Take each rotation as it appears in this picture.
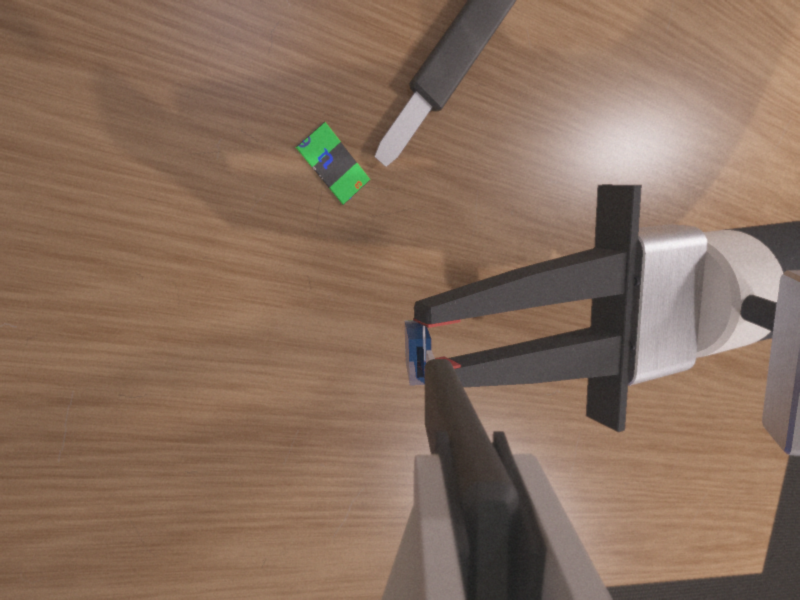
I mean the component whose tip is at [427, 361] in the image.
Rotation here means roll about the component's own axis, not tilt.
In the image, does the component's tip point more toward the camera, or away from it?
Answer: away
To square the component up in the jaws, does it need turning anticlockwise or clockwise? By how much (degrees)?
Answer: 0.3° clockwise
